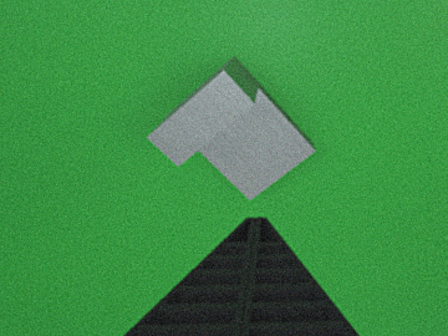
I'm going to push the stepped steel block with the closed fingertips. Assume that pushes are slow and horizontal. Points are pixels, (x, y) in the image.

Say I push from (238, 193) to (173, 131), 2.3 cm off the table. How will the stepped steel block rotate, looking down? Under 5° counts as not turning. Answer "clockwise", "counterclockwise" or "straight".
clockwise
